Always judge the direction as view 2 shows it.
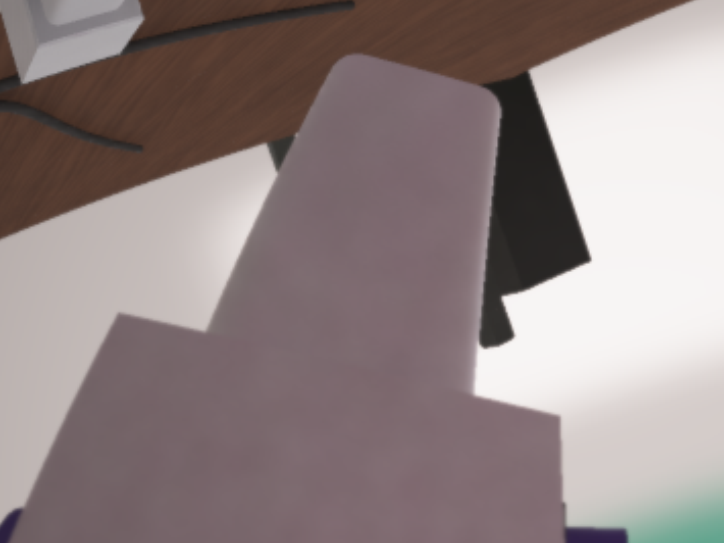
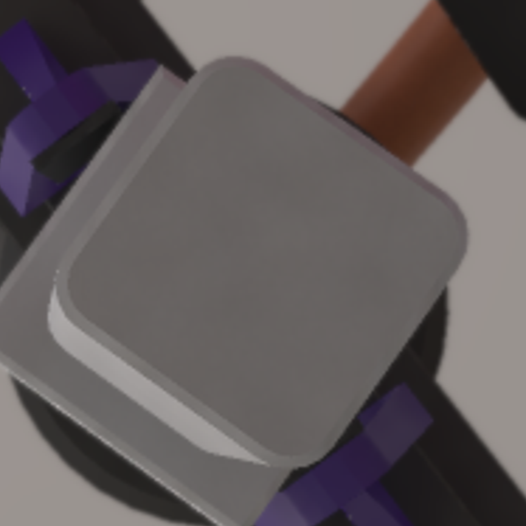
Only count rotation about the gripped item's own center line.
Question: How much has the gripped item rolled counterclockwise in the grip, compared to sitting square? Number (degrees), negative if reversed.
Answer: 17
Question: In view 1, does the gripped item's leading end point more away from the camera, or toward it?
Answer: Away
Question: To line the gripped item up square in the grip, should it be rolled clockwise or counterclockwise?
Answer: Clockwise
